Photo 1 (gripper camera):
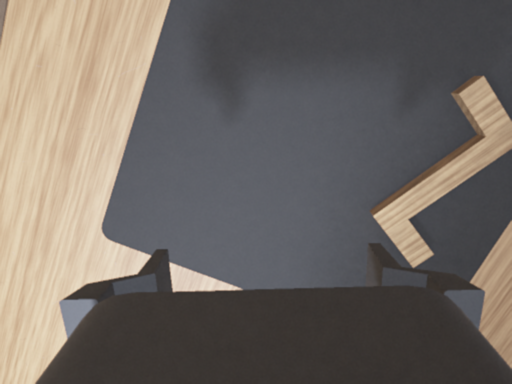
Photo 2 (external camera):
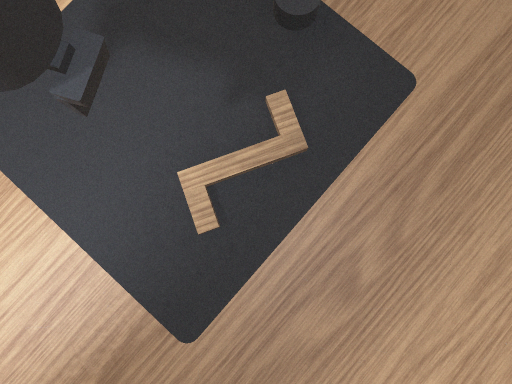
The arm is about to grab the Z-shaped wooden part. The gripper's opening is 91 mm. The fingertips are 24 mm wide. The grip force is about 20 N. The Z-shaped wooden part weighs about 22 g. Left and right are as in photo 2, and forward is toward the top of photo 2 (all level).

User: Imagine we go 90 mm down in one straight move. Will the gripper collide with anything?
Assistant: No.
